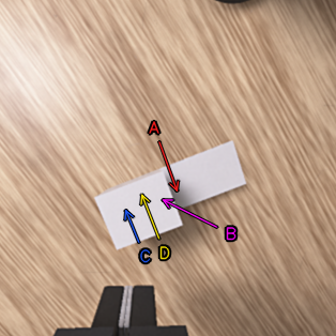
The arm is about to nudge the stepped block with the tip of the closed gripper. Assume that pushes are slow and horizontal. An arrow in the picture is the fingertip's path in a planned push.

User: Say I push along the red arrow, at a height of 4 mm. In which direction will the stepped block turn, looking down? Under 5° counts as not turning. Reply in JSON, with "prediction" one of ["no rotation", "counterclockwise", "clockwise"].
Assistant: {"prediction": "clockwise"}
